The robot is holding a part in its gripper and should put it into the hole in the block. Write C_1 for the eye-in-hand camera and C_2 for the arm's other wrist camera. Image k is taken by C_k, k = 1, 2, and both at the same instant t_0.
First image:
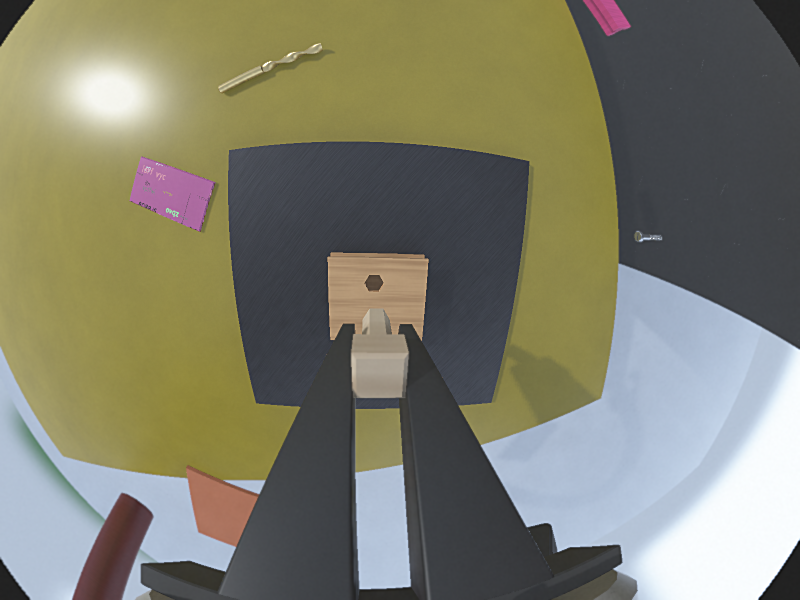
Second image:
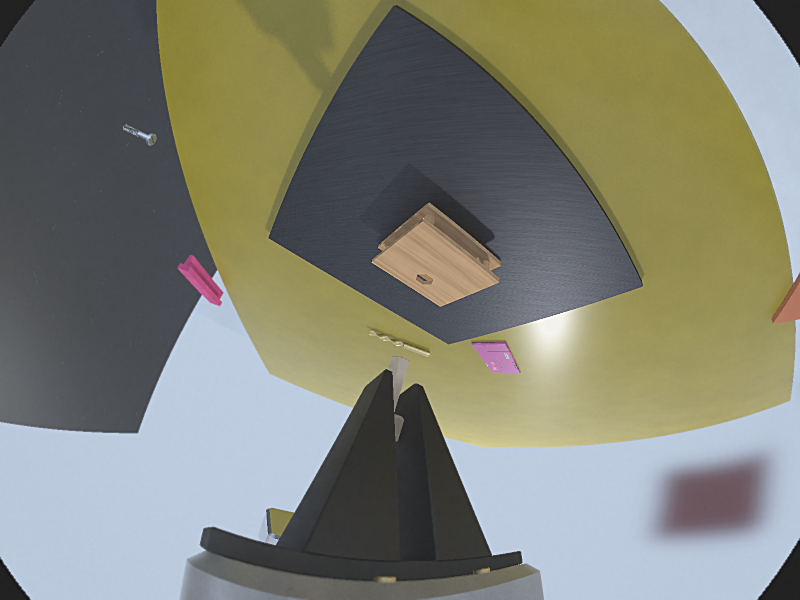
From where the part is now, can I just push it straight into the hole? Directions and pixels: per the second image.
Yes. It's lined up and straight, so guide it straight in.
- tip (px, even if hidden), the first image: (376, 318)
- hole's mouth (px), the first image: (374, 283)
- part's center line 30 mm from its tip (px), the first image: (378, 366)
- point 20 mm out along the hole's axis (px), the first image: (374, 296)
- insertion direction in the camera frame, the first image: [-0.08, -0.34, 0.94]
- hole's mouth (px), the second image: (424, 279)
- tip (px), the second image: (400, 359)
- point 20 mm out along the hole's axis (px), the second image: (414, 313)
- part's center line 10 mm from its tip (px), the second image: (394, 380)
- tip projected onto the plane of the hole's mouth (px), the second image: (424, 279)
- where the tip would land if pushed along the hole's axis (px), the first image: (374, 283)
